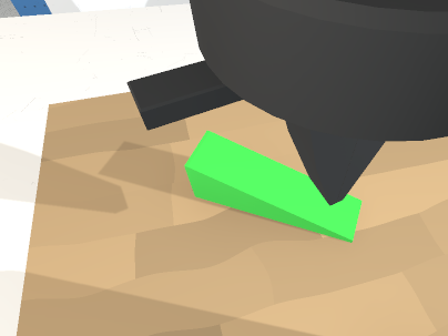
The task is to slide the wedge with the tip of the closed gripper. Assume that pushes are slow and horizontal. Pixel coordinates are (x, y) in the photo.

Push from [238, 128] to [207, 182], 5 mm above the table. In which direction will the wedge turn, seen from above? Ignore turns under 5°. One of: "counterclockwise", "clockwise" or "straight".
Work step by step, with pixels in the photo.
In the photo, it goes mostly down.
The center of mass is at [256, 184]. Projected to the push's height, it's at [257, 189].
The push's line passes left of the center of mass.
Pushing down, left of the center of mass, turns it counterclockwise.
Answer: counterclockwise
